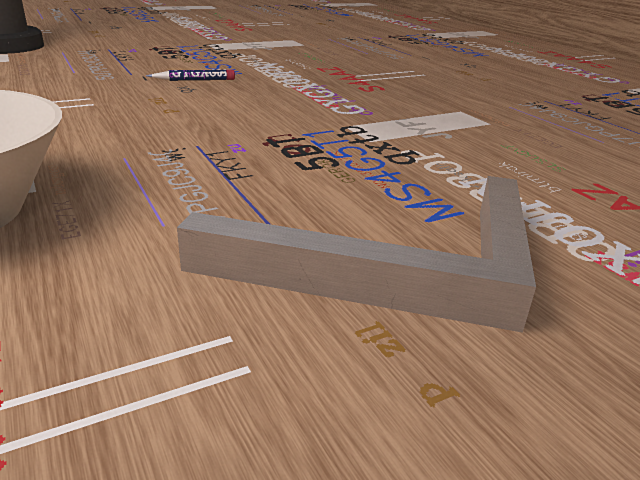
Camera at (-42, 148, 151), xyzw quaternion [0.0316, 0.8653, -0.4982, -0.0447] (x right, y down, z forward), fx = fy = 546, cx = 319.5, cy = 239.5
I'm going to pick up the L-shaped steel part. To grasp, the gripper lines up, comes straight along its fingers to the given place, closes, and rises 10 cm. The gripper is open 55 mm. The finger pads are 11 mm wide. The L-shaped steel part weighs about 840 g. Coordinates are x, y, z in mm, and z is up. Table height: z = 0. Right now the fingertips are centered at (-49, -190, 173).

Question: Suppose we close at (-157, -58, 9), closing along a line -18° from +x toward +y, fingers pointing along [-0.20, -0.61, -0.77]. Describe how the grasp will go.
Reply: A finger hits the L-shaped steel part on the way in.
